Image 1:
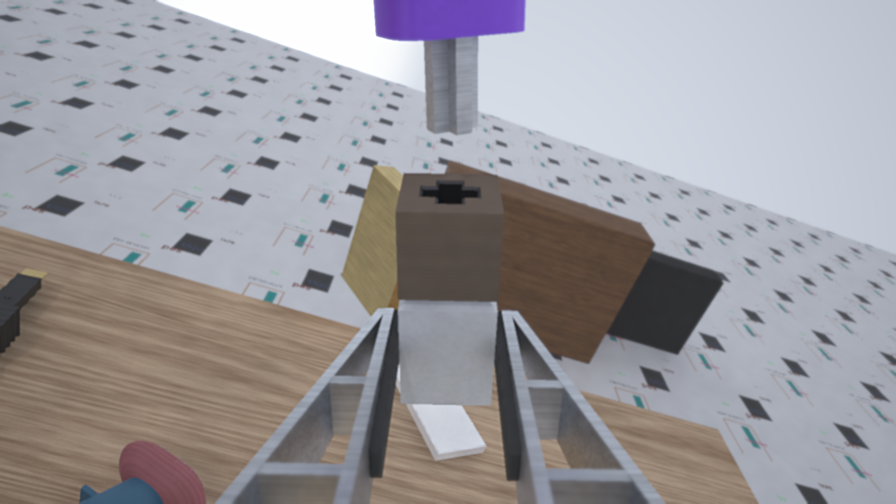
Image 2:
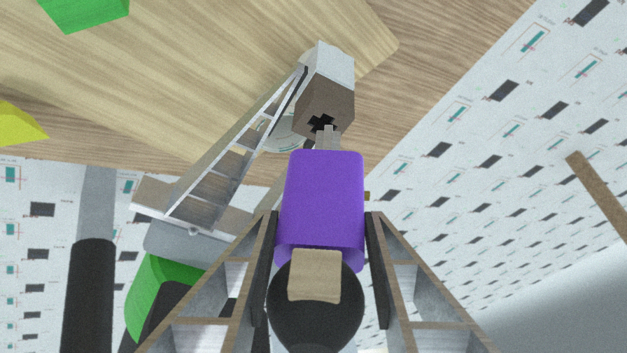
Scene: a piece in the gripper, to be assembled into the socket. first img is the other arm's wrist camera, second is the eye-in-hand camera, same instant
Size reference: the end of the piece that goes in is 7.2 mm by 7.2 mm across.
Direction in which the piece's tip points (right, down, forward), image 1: [0.02, 0.89, 0.45]
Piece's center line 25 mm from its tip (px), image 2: (323, 196)
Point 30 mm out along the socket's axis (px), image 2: (317, 198)
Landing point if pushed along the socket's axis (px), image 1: (451, 180)
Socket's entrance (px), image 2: (322, 125)
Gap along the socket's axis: 8 mm
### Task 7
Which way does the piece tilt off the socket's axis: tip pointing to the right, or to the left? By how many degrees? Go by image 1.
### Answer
2.1° right
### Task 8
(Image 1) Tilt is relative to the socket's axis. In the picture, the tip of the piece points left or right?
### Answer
right
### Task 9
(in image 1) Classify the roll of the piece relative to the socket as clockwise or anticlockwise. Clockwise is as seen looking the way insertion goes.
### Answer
Anticlockwise
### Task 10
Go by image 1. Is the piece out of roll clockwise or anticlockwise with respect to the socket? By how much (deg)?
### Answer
29.0° anticlockwise
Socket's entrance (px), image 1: (450, 191)
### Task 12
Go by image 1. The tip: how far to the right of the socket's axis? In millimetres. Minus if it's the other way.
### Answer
0
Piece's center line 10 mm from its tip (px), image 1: (451, 57)
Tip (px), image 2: (328, 133)
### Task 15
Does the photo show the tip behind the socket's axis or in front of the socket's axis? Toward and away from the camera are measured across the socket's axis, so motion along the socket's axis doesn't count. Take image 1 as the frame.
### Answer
Behind
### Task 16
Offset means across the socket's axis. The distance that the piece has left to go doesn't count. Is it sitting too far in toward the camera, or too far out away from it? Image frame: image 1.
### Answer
Too far out away from it
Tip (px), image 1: (452, 129)
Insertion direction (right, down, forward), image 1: [-0.02, 0.88, 0.48]
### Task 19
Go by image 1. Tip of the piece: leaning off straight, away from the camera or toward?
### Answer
Toward
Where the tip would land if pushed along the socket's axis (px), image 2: (329, 116)
